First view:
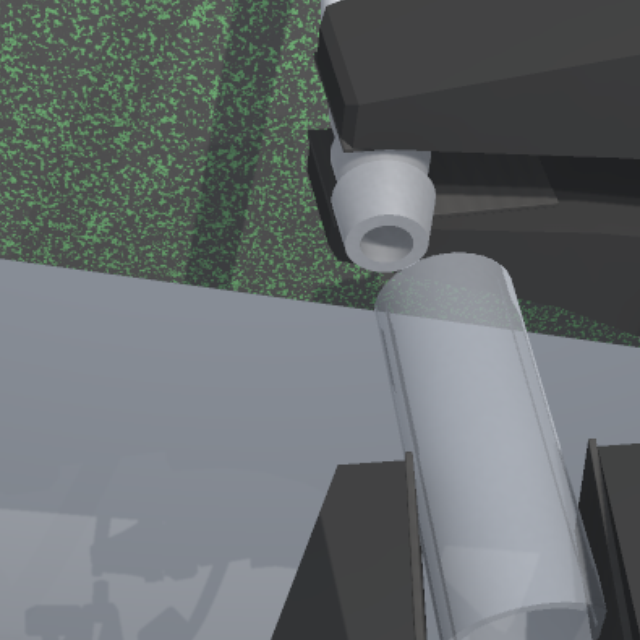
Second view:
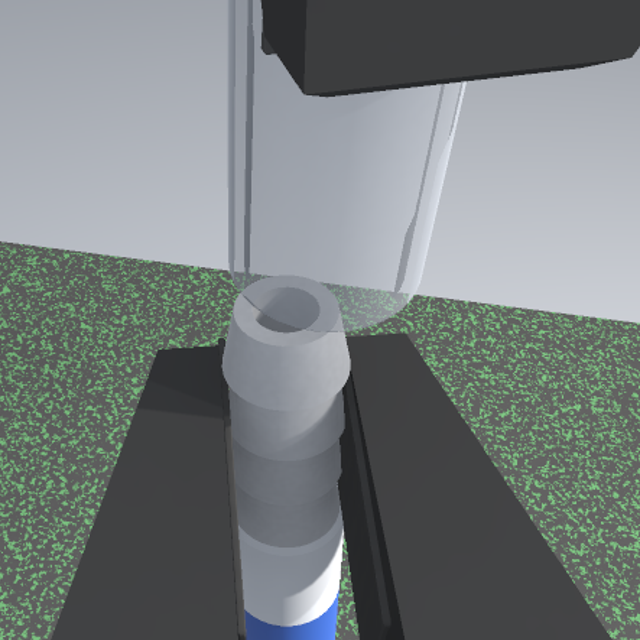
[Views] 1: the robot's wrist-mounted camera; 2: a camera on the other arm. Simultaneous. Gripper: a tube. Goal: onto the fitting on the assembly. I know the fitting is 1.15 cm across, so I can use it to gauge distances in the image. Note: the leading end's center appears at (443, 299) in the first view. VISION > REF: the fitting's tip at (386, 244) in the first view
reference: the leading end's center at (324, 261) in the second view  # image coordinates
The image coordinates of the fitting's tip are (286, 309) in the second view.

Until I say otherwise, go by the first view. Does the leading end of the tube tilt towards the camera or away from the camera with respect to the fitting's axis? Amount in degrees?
Away, 1°
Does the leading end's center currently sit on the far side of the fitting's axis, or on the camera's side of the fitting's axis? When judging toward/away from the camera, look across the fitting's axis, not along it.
Camera's side
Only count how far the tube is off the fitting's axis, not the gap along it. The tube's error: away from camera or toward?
Toward the camera.
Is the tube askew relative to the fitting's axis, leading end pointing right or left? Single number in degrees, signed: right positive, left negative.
-6
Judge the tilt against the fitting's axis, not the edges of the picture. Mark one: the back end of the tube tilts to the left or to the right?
right
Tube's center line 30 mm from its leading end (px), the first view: (508, 566)
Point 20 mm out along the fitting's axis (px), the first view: (397, 401)
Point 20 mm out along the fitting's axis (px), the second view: (286, 96)
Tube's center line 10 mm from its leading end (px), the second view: (336, 153)
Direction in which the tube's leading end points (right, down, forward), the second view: [0.03, 0.64, 0.77]
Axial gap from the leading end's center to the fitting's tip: 9.1 mm
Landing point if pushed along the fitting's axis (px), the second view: (320, 348)
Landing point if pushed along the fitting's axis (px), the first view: (436, 232)
